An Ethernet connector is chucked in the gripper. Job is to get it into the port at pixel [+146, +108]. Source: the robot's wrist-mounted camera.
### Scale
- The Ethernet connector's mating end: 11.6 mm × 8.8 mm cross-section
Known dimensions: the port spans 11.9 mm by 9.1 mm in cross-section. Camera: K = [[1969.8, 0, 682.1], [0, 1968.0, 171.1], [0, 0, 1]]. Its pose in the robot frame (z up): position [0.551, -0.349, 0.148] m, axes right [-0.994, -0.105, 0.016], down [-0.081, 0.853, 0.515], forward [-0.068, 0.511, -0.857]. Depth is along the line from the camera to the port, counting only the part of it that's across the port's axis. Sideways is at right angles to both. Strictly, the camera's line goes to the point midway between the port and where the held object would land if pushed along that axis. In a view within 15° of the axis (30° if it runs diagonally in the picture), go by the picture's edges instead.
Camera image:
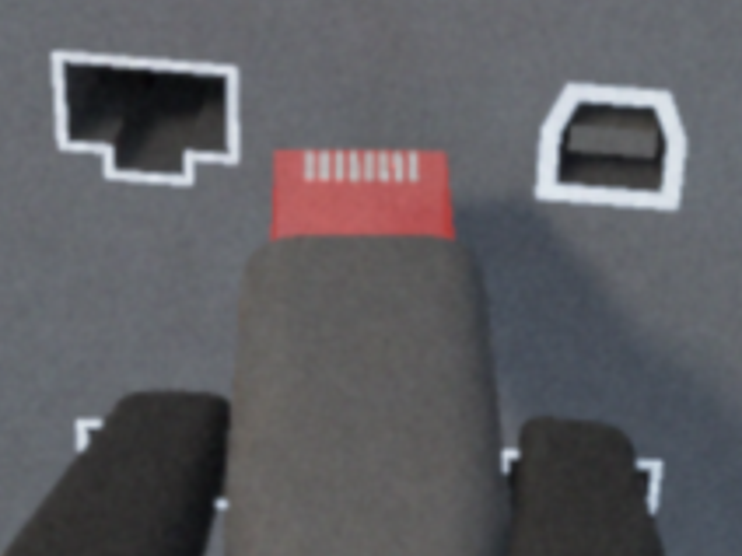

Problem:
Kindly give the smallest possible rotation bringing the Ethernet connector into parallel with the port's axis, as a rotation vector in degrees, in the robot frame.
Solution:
[1, 8, 0]
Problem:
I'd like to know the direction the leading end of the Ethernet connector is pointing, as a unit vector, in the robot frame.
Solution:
[0.13, -0.02, -0.99]
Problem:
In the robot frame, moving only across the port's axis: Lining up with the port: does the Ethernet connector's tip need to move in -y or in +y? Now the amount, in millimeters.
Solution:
-y, 0.5 mm
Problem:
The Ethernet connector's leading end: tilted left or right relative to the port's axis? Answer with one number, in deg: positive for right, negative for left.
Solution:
-7.7
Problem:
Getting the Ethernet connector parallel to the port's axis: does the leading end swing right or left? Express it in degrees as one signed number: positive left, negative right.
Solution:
-7.7
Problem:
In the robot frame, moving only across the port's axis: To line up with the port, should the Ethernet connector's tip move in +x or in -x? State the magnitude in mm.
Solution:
+x, 16.4 mm
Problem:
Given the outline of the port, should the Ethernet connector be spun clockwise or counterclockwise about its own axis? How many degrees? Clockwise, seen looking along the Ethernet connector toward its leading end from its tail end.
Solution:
clockwise, 0.1°
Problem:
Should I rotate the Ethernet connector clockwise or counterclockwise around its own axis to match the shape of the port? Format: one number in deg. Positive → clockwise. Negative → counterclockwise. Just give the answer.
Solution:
0.1
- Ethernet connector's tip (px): (360, 188)
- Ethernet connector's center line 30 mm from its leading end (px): (366, 472)
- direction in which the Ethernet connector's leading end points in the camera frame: [-0.15, -0.54, 0.83]
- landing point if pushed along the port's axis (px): (373, 132)
